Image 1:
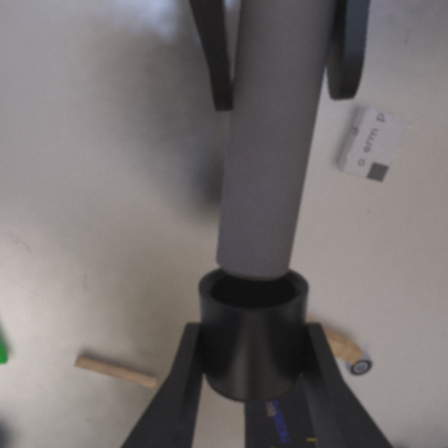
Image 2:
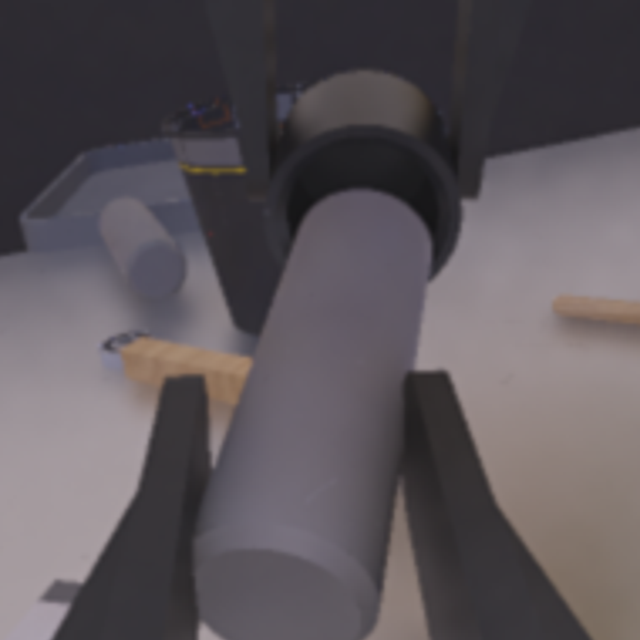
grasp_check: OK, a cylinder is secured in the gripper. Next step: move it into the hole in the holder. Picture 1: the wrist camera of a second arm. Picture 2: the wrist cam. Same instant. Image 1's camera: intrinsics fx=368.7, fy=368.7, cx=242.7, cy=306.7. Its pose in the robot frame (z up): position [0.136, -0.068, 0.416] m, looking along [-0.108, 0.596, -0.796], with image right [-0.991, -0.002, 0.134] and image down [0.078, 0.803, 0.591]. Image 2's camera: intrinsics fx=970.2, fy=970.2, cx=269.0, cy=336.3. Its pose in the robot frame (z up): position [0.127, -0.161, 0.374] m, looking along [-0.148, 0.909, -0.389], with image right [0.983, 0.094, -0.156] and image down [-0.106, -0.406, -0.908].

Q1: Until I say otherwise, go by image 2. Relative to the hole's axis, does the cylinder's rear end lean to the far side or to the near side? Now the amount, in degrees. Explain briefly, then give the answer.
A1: Tip at x=365, y=244
50 mm back along its center line: x=310, y=461
If it were straight, that would be at x=365, y=429
The difference has a component of 35.8 px to the far side
At about 6.9 px/mm, that's 35.8 / 6.9 = 5.2 mm
Its rear end leans asin(5.2 / 50) = 6° that way, so its tip points to the near side
Answer: far side, 6°
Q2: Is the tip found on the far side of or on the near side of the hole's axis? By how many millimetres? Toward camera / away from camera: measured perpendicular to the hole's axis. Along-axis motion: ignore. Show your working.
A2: Image 2: tip at x=365, y=244, hole at x=362, y=220
Image 1: tip at x=251, y=269, hole at x=253, y=284
Let g be the gap along the axis, d the offset away from image 2's camera, and s the offset to the right in image 2
s ≈ 0.5 mm
In image 2 it looks 3.8 mm out along the axis: 0.4 g + 0.92 d = 3.8
In image 1 it looks 4.2 mm out along the axis: 0.89 g + 0.45 d - 0.02 s = 4.2
Solving: g = 3.4 mm, d = 2.7 mm
Answer: far side, 2.7 mm
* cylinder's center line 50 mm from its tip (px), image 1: x=279, y=68
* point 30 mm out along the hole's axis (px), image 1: x=254, y=175
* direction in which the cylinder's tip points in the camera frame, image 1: [-0.12, 0.91, 0.40]
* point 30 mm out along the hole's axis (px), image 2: x=362, y=310
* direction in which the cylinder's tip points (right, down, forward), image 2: [0.21, -0.59, 0.78]
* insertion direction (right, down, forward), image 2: [0.08, -0.51, 0.86]
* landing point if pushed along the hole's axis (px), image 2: x=365, y=235
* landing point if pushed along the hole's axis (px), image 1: x=251, y=280
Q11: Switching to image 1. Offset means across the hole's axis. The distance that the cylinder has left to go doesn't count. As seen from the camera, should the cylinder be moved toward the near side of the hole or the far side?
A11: near
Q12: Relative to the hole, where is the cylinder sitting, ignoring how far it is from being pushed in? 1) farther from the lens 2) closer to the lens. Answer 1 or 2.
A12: 1
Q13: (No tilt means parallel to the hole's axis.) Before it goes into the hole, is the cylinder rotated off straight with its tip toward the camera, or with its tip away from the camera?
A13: It's rotated with its tip toward the camera.
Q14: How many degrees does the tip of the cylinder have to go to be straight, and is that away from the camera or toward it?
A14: 6°, away from the camera
